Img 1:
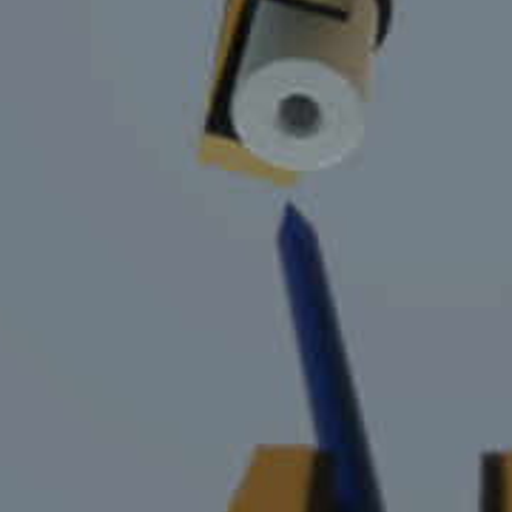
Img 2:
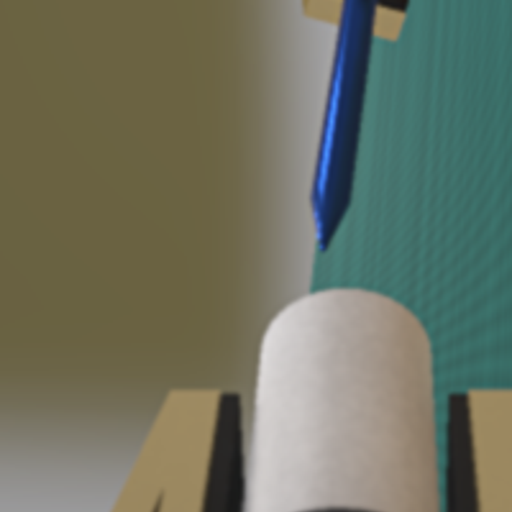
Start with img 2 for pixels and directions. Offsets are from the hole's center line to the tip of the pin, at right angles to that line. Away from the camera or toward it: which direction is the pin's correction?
Away from the camera.

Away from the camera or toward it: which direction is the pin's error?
Toward the camera.

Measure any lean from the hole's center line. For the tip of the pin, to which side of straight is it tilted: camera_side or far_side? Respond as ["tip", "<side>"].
["tip", "far_side"]

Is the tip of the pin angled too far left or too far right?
Too far left

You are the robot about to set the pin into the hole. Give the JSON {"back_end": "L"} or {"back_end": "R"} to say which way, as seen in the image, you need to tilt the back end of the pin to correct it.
{"back_end": "L"}

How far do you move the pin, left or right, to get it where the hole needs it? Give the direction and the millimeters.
2.2 mm right
